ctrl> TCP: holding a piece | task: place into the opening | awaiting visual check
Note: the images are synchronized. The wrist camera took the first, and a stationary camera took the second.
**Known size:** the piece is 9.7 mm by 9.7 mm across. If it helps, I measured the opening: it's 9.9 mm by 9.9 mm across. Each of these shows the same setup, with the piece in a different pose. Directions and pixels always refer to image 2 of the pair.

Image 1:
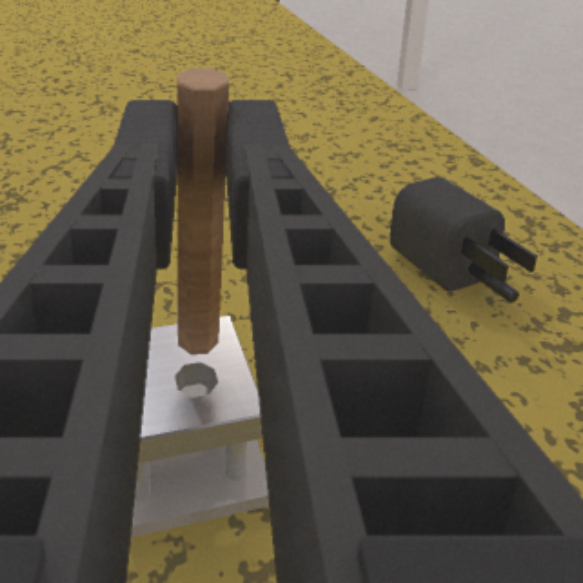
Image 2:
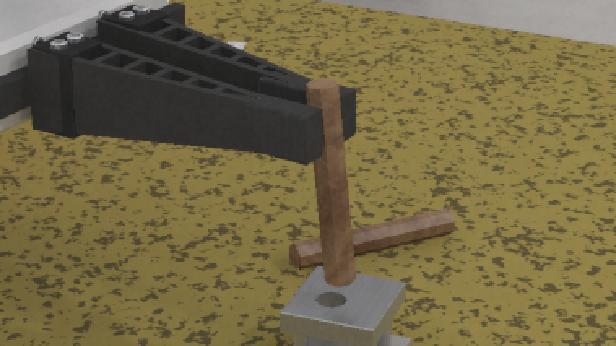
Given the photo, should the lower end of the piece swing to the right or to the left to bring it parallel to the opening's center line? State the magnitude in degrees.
6° left

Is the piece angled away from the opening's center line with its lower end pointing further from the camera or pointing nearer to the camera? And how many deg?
2° nearer

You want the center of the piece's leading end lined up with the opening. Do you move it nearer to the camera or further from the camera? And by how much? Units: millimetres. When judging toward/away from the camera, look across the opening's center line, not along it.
2.3 mm further
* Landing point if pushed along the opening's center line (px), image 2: (340, 303)

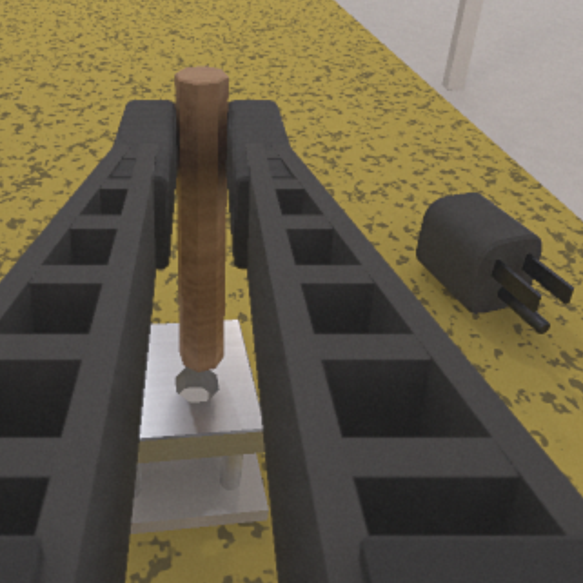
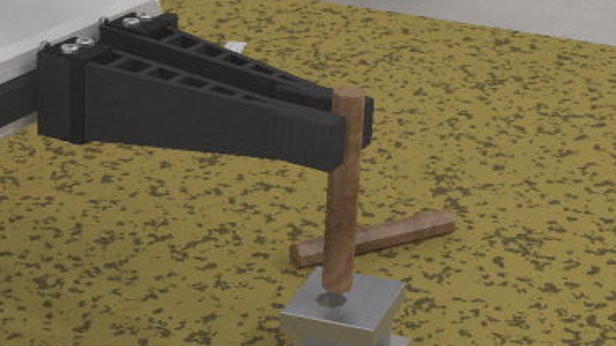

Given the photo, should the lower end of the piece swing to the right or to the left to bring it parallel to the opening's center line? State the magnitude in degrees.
2° right

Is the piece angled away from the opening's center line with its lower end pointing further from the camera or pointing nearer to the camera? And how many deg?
2° nearer

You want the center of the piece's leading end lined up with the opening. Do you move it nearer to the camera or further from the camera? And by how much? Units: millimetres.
1.8 mm further
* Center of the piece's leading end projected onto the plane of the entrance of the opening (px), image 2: (336, 302)

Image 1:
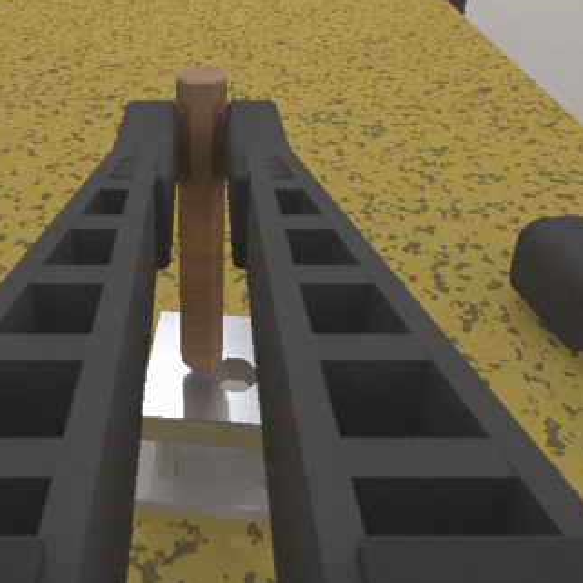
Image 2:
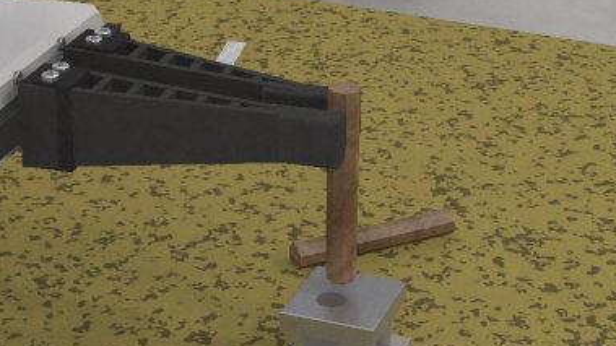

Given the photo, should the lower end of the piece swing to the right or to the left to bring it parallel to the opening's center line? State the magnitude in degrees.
0°

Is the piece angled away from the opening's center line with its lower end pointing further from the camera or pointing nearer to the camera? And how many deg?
0°

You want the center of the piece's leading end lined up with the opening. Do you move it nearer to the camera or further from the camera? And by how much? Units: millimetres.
7.2 mm nearer
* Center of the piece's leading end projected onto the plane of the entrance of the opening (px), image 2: (340, 289)
